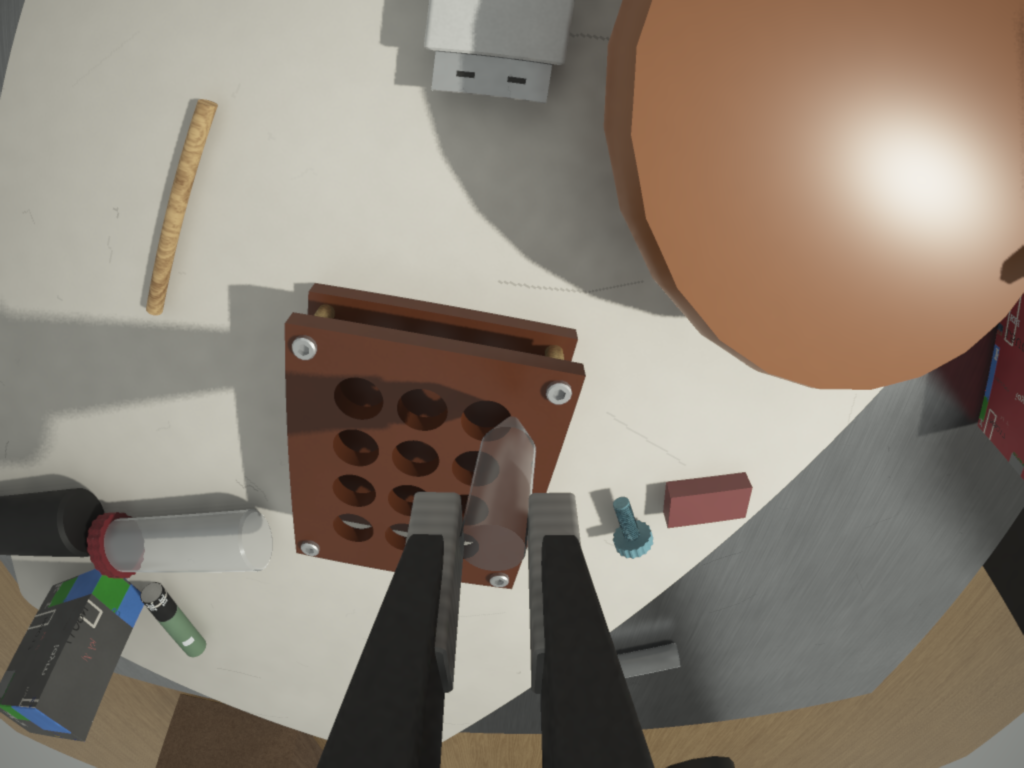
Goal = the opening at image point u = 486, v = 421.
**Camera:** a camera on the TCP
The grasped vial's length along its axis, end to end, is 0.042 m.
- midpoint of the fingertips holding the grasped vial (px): (495, 519)
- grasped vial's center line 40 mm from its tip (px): (492, 542)
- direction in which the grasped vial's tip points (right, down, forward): [0.09, -0.50, 0.86]
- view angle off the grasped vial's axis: 34 deg
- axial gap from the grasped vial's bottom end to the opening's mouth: 7.1 mm
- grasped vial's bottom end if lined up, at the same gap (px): (485, 438)
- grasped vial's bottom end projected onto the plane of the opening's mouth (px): (512, 404)
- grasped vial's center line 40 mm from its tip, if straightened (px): (512, 550)
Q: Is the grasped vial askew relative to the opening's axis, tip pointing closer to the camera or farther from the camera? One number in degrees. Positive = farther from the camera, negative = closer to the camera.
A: 3
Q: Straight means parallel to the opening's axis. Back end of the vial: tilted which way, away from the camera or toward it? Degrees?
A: Toward the camera, 3°
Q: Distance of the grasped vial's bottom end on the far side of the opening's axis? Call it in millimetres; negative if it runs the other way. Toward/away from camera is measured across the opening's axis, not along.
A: -5.5
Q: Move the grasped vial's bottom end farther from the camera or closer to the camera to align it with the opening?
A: farther
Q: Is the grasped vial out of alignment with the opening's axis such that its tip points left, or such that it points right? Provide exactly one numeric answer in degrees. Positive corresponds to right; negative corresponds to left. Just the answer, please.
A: 5
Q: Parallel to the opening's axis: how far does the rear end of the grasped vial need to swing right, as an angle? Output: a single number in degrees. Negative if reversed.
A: 5
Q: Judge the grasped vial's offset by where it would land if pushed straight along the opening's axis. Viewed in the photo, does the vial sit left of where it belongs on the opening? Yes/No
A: No
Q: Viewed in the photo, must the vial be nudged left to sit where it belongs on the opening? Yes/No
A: Yes
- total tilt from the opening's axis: 6 deg
